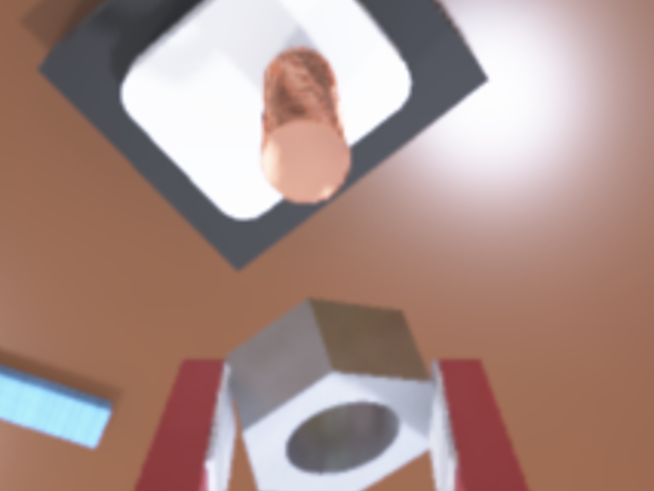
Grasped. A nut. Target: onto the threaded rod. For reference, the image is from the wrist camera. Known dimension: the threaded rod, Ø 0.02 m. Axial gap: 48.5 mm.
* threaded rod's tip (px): [305, 162]
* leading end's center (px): [319, 364]
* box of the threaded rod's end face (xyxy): [263, 122, 347, 201]
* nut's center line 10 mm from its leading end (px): [333, 407]
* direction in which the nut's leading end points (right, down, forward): [-0.25, -0.70, 0.67]
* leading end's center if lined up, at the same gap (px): [312, 269]
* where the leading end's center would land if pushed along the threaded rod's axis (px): [311, 244]
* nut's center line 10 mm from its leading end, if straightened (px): [321, 396]
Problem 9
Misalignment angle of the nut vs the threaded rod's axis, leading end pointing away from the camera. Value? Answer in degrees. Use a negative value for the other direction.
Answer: -17.2
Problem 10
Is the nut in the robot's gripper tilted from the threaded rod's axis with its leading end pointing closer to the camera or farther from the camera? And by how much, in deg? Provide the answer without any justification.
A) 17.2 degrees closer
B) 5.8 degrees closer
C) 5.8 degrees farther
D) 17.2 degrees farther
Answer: A
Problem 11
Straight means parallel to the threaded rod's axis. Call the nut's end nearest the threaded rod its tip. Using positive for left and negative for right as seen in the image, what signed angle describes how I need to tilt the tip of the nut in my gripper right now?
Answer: -10.8°
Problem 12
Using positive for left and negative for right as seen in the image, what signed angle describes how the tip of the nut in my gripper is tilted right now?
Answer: 10.8°
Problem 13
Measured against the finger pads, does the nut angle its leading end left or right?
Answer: left
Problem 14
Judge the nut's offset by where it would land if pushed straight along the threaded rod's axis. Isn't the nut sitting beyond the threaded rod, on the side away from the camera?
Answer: Yes
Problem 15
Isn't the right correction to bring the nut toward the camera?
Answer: Yes
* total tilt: 20.2 degrees
